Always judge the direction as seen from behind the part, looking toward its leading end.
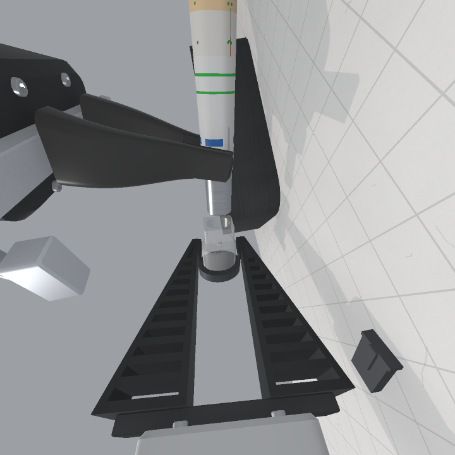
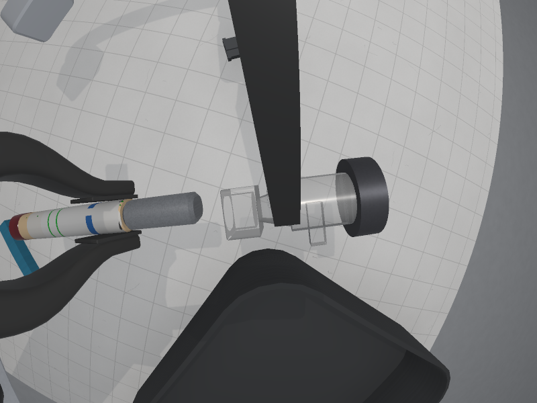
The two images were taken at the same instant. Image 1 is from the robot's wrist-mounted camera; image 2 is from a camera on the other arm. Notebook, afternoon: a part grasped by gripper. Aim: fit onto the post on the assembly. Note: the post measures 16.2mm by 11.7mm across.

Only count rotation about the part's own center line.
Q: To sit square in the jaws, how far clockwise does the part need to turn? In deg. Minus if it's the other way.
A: -5
